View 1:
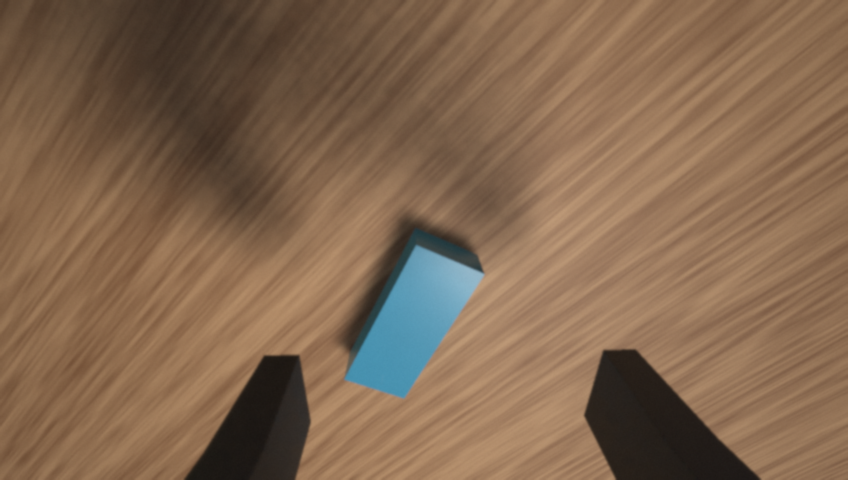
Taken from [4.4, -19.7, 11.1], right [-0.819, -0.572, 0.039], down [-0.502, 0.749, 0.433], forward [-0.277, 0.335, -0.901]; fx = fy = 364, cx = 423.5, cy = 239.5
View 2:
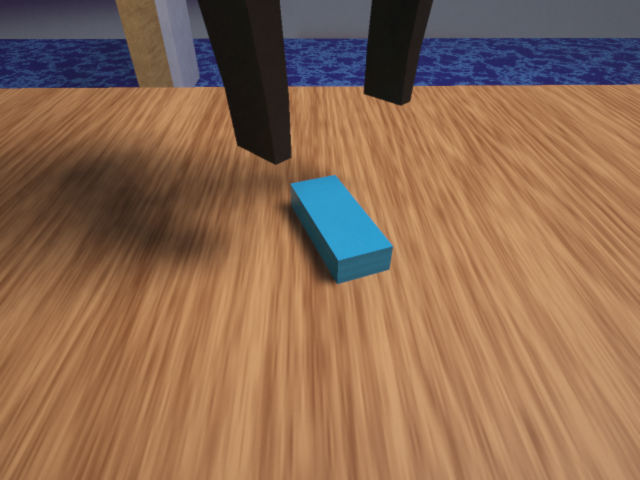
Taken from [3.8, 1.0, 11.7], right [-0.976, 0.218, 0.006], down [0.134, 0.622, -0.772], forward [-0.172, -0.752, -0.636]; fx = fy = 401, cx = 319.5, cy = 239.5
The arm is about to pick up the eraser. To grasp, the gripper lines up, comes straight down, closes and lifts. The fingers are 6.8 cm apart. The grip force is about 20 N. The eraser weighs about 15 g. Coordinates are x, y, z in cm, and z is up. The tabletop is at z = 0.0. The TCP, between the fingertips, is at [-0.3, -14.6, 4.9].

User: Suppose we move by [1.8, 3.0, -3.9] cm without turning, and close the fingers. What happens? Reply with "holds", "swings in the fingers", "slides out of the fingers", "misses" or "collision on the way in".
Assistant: collision on the way in

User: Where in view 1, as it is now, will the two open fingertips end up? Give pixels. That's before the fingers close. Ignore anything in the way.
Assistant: [244, 332] and [443, 329]

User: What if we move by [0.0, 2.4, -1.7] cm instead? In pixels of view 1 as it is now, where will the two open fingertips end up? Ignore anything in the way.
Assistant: [283, 391] and [510, 387]

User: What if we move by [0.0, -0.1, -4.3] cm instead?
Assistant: [339, 286] and [536, 284]

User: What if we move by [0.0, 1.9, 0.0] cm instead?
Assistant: [269, 437] and [538, 430]

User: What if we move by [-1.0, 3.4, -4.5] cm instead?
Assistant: [317, 360] and [494, 357]

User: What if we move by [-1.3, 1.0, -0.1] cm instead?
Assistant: [336, 431] and [598, 424]

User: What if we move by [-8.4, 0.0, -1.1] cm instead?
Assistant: [550, 463] and [752, 457]

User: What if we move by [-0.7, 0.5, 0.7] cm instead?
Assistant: [317, 440] and [611, 432]
